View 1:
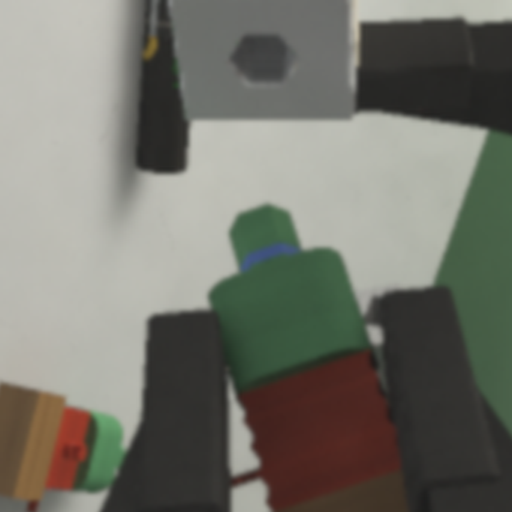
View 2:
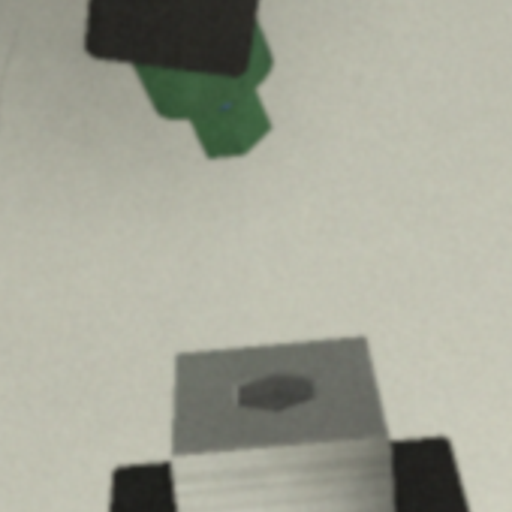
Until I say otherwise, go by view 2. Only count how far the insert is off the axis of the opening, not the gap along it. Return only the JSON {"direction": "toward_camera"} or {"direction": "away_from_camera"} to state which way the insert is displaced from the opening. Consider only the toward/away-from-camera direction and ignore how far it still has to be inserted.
{"direction": "toward_camera"}
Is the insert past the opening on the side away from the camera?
No
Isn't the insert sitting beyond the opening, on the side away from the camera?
No
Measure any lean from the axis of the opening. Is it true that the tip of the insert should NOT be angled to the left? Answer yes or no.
no
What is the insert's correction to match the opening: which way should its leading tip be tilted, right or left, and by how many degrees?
Left, 15 degrees
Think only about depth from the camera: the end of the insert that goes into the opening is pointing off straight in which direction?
Away from the camera
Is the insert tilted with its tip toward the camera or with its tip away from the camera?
It's tilted 19° with its tip away from the camera.
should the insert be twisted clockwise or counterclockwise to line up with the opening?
clockwise
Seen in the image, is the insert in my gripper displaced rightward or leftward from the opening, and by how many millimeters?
Leftward, 1.4 mm
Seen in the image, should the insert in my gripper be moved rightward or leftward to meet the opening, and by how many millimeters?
Rightward, 1.4 mm
